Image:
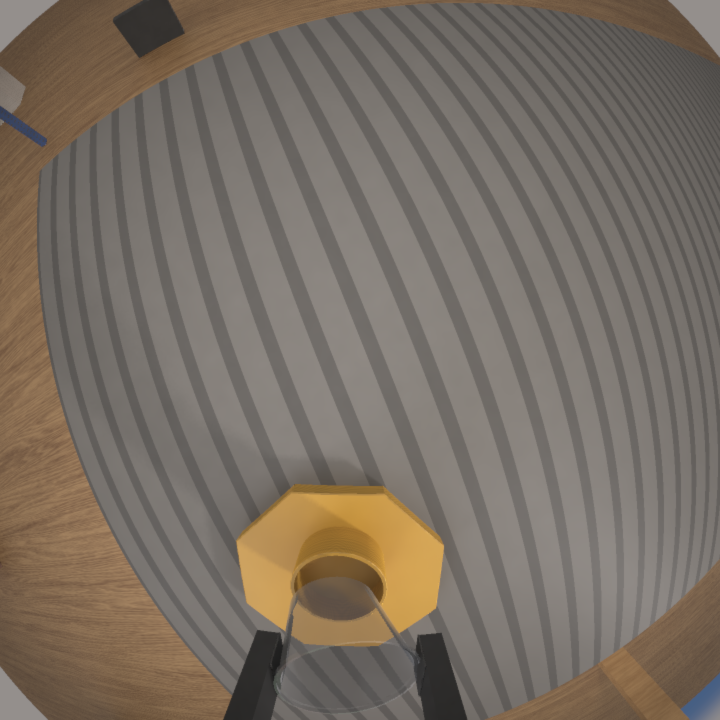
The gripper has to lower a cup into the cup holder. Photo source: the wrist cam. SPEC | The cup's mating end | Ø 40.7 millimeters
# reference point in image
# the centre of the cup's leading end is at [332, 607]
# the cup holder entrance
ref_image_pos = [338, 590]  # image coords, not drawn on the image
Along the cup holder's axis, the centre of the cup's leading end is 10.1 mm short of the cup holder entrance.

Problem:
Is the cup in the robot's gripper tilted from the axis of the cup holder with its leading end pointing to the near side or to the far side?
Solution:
Near side

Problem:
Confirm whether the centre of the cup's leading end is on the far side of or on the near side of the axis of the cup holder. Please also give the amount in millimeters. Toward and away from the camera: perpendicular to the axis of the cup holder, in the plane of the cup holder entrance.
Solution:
3.3 mm to the far side

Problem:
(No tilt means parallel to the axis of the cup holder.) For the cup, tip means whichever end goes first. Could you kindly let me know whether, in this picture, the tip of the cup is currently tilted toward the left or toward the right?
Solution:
The tip is tilted toward the left.

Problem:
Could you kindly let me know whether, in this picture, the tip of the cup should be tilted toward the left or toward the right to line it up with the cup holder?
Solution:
The tip should be tilted toward the right.

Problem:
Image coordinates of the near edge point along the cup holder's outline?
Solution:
[342, 556]

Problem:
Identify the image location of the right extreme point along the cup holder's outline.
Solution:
[383, 593]

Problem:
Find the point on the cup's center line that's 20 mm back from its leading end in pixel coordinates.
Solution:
[339, 636]

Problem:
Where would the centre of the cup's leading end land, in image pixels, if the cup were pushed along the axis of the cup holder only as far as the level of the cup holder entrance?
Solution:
[334, 595]

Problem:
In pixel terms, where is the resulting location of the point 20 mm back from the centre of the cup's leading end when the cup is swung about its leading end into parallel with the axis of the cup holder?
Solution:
[329, 635]

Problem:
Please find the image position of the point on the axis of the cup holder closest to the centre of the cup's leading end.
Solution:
[337, 603]

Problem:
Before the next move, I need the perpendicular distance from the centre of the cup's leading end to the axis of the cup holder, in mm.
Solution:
3.8
